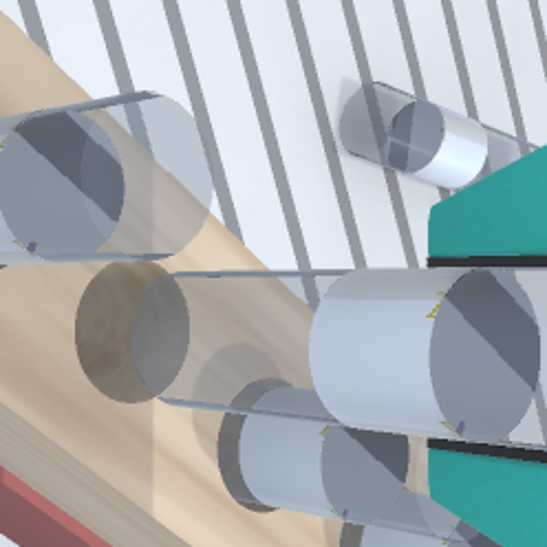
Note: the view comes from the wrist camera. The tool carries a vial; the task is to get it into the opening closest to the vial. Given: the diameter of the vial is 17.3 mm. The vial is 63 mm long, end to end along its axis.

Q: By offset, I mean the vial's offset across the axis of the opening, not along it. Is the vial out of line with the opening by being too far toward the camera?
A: Yes

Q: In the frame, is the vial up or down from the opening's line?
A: It's down from the line in the frame.

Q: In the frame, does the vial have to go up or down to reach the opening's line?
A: It has to go up in the frame.
